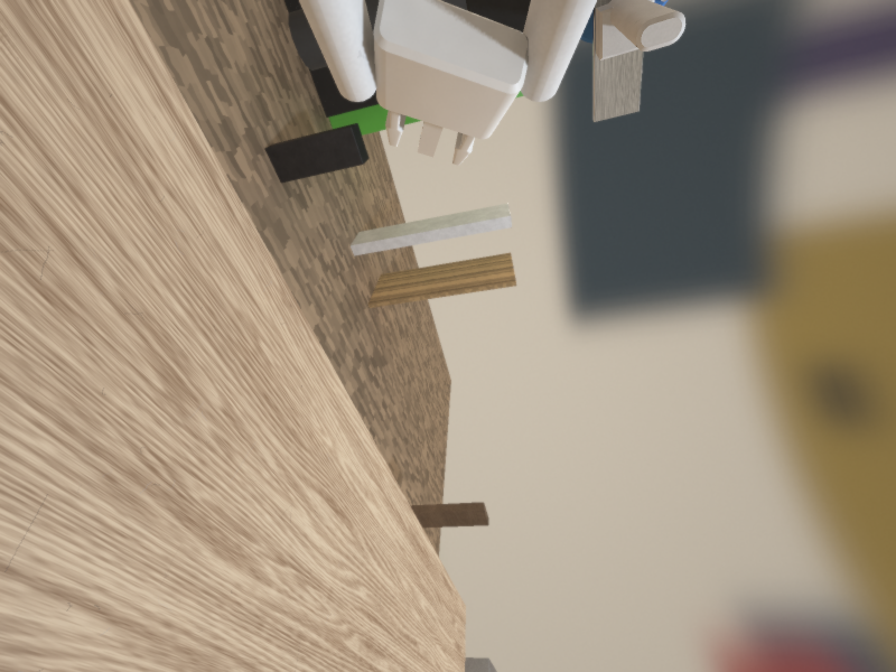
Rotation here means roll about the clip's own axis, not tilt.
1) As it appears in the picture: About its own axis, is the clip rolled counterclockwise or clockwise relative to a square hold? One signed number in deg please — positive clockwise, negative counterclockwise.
12
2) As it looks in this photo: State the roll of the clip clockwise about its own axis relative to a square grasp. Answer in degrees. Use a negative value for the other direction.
12
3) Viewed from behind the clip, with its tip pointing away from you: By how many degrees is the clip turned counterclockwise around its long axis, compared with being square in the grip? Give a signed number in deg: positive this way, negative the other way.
-12
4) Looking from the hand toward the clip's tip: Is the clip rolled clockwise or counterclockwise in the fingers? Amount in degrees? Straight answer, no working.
clockwise, 12 deg
